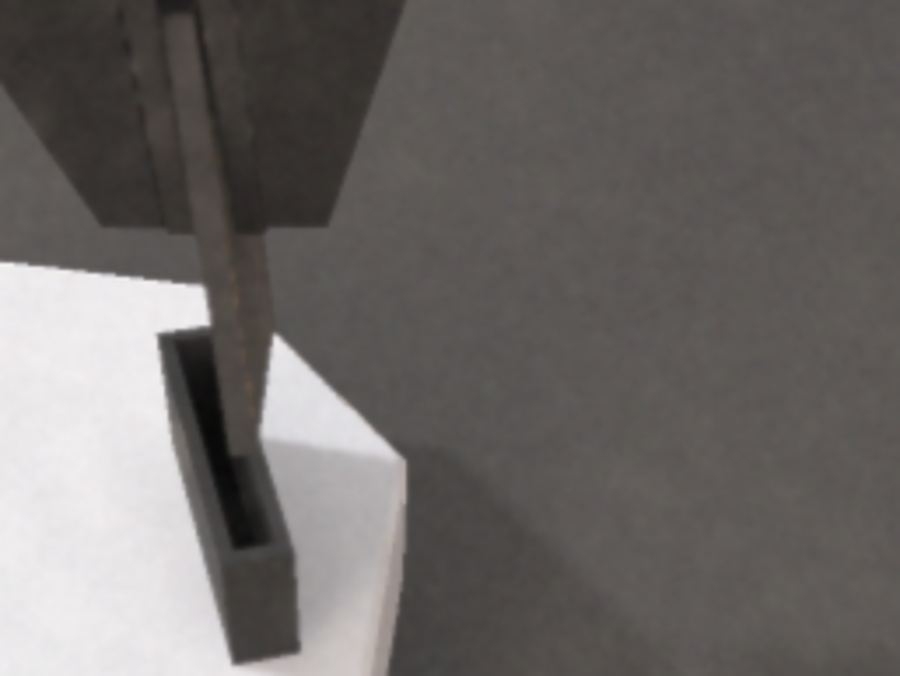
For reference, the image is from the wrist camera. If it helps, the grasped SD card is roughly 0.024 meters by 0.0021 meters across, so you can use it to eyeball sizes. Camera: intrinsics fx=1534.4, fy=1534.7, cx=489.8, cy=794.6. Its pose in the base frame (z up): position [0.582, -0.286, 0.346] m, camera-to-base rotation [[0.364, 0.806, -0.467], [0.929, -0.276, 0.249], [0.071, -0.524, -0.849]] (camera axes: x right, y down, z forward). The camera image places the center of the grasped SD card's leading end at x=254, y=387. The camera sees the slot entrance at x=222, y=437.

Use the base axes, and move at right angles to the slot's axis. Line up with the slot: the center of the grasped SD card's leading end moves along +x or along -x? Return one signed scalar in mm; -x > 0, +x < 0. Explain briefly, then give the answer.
Move right ≈ -3.1 mm, along [0.22, 0.98, 0.00]
Move to the far side ≈ -0.4 mm, along [-0.98, 0.22, 0.00]
x: -3.1 × 0.22 + -0.4 × -0.98 = -0.3 mm
Answer: 0.3

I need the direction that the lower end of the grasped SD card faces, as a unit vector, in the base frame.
[0.31, -0.01, -0.95]

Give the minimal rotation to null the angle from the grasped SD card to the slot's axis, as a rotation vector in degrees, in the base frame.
[1, 18, 0]

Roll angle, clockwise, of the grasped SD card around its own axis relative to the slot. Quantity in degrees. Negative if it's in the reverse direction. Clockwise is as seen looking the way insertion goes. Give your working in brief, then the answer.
Across its lower end, its midline runs from x=242, y=387 to x=267, y=386
Matched to the slot, that would run from x=242, y=389 to x=267, y=384
So it's rolled about 15° clockwise
Answer: 15

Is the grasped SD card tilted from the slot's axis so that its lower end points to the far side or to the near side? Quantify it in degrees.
near side, 18°

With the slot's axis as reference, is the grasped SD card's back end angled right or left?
left

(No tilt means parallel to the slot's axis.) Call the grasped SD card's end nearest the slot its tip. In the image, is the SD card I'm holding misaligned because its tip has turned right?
Yes

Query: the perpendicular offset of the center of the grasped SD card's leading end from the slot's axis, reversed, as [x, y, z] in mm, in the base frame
[-0.3, -3.1, 0.0]

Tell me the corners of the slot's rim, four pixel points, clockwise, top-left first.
x=173, y=340, x=212, y=334, x=276, y=543, x=232, y=551

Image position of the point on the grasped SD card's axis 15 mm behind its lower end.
x=229, y=208

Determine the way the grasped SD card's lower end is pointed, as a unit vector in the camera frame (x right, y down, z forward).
[0.03, 0.75, 0.66]

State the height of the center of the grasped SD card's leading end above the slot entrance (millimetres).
5.3 mm

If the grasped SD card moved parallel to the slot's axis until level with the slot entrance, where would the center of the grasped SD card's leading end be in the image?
x=258, y=432
